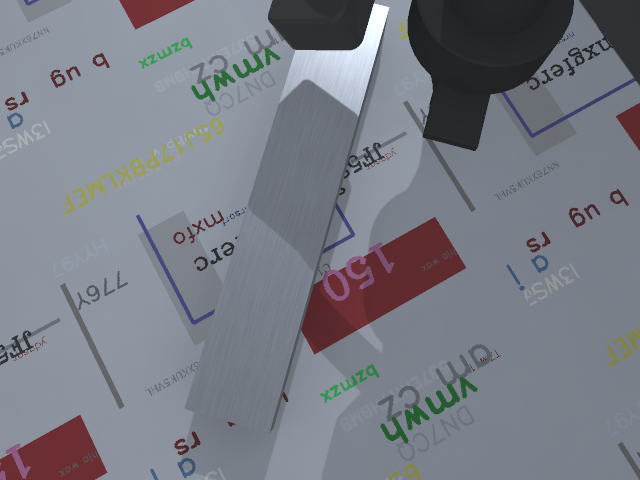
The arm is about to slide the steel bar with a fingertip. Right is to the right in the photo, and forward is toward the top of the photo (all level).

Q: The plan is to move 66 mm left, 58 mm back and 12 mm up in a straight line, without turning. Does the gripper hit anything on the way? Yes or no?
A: Yes
